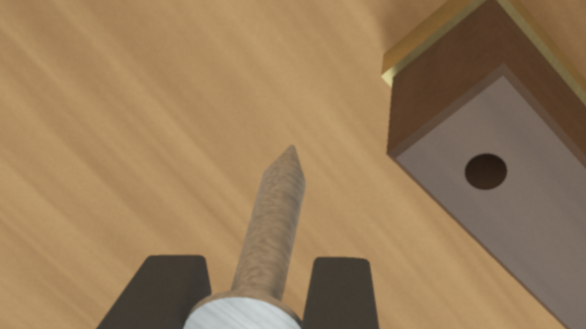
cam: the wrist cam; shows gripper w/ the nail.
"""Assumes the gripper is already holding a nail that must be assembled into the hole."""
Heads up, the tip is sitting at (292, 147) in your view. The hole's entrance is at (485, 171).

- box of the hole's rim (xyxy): [464, 153, 507, 190]
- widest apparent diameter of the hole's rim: 43 px
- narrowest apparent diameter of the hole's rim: 37 px
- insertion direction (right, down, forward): [0.00, -0.58, 0.81]
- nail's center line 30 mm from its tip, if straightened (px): (253, 297)
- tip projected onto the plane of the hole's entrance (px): (293, 141)
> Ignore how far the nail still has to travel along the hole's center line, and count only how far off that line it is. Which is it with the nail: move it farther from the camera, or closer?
Move it farther from the camera, 2.3 mm.
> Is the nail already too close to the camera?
Yes
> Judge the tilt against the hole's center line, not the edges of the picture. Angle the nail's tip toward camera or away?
away
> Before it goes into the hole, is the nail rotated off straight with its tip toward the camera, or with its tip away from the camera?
It's rotated with its tip toward the camera.
